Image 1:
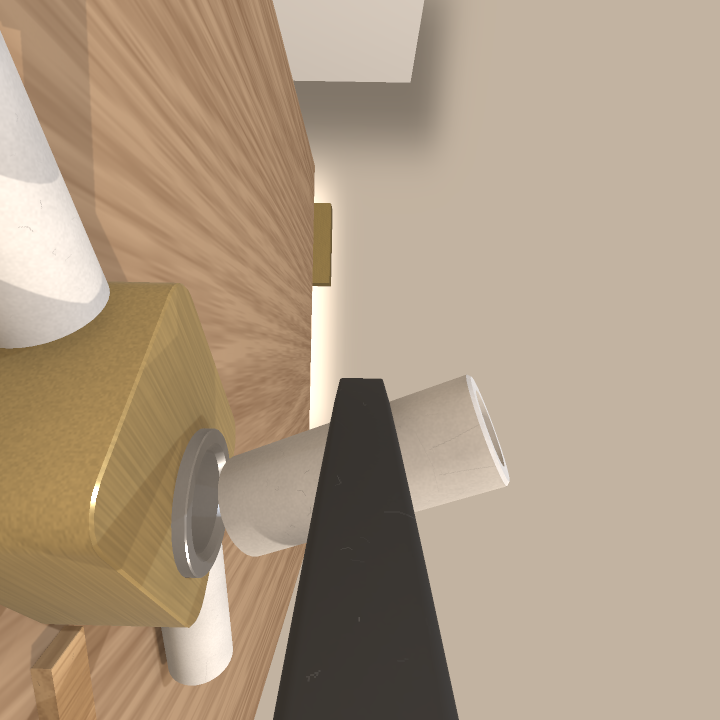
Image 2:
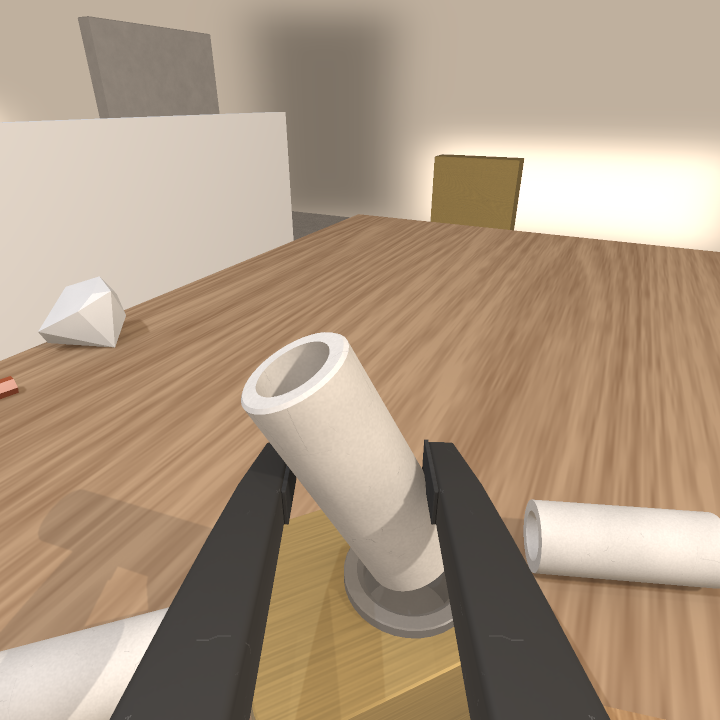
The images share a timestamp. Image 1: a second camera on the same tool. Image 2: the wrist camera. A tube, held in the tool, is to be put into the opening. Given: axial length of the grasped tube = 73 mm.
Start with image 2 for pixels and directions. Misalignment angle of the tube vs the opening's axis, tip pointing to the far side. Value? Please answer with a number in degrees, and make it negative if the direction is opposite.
8

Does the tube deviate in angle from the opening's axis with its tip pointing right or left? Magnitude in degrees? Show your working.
Tip at (411, 545)
50 mm back along its center line: (336, 433)
If it were straight, that would be at (420, 409)
The difference has a component of 81.5 px left
At about 3.83 px/mm, that's 81.5 / 3.83 = 21.3 mm
Its rear end leans asin(21.3 / 50) = 25° that way, so its tip points right
Answer: 25° right

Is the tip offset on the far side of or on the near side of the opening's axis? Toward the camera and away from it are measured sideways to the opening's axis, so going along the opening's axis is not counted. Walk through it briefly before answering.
Image 2: tip at (411, 545), opening at (409, 568)
Image 1: tip at (249, 504), opening at (211, 500)
Let g be the gap along the axis, d the offset away from image 2's camera, and s the offset to the right in image 2
s ≈ 0.2 mm
In image 2 it looks 6.5 mm out along the axis: 0.64 g + 0.77 d = 6.5
In image 1 it looks 10.8 mm out along the axis: 0.96 g + 0.23 d + 0.16 s = 10.8
Solving: g = 11.5 mm, d = -1.1 mm
Answer: near side
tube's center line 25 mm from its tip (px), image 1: (324, 480)
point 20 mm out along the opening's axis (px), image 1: (279, 502)
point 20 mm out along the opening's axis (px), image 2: (412, 522)
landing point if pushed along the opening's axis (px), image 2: (409, 570)
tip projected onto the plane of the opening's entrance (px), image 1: (210, 503)

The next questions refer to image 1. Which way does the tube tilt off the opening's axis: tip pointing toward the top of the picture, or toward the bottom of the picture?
down

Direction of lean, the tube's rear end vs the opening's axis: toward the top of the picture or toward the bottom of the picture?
up
